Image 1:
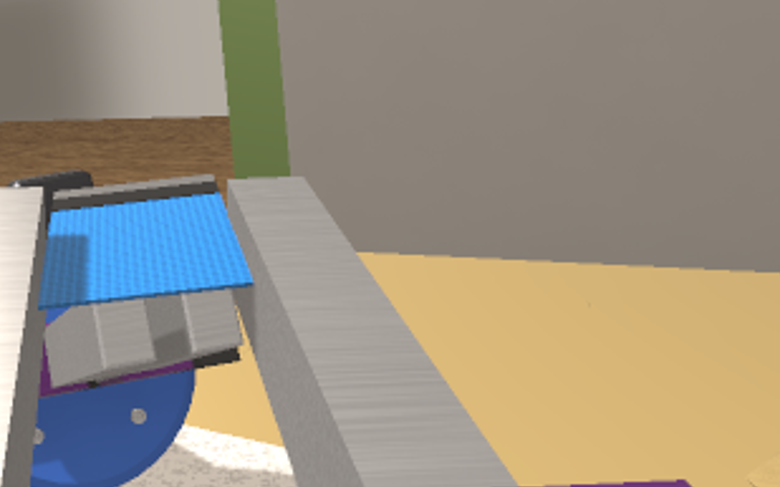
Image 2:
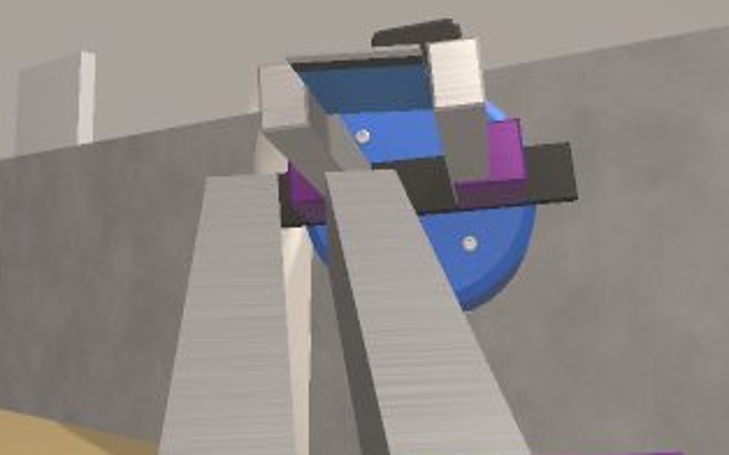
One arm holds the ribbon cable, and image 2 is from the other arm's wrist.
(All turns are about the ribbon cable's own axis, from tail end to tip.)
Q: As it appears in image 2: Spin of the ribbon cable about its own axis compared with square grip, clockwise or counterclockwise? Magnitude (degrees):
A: 5 deg clockwise

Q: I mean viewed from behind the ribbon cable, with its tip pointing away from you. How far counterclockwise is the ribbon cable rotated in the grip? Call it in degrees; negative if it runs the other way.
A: 5

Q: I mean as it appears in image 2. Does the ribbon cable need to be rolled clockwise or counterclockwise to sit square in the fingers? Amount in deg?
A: 5 deg counterclockwise

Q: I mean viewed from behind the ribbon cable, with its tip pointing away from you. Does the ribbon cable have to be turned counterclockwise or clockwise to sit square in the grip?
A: clockwise
